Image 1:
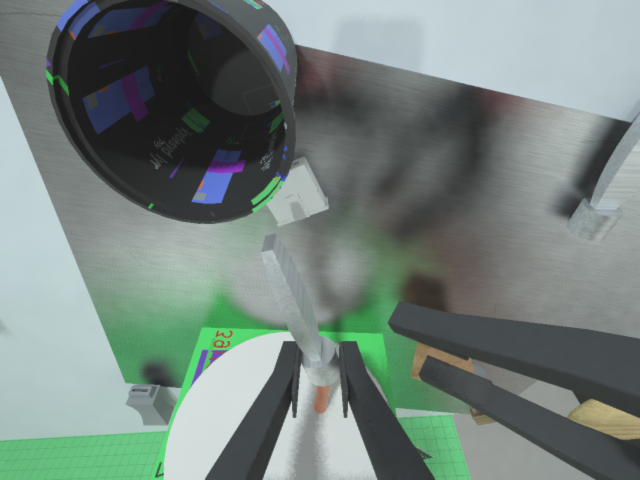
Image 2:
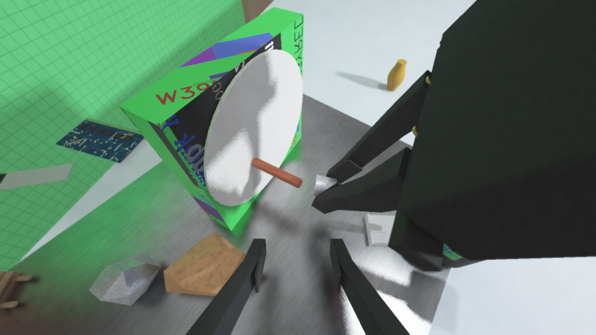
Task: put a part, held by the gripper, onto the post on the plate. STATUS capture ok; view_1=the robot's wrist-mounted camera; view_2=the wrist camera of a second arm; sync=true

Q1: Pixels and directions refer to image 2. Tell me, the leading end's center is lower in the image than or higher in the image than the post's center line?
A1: Higher

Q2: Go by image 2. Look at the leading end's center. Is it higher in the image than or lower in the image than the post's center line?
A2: Higher

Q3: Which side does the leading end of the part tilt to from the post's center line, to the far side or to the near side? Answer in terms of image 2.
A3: Near side

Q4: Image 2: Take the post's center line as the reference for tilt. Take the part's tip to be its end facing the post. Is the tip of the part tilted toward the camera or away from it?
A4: toward

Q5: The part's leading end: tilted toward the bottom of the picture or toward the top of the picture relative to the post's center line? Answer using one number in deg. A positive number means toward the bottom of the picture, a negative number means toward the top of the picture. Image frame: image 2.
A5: +13

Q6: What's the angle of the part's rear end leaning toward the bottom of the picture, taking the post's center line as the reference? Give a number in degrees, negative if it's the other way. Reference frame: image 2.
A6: -13

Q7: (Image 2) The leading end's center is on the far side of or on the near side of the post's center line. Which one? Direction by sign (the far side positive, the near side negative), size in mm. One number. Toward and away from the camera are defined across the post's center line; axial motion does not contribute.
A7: -4.2

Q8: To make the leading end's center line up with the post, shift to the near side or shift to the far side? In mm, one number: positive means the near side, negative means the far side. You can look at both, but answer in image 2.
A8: -4.2
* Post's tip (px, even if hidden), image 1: (325, 370)
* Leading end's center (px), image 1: (324, 369)
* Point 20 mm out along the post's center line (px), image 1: (327, 350)
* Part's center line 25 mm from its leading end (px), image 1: (311, 338)
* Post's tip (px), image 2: (300, 184)
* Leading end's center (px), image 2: (314, 185)
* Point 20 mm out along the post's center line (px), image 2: (323, 195)
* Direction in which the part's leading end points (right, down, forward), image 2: [-0.98, -0.21, 0.04]
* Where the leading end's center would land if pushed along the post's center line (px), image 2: (301, 179)
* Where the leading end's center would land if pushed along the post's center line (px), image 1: (323, 380)
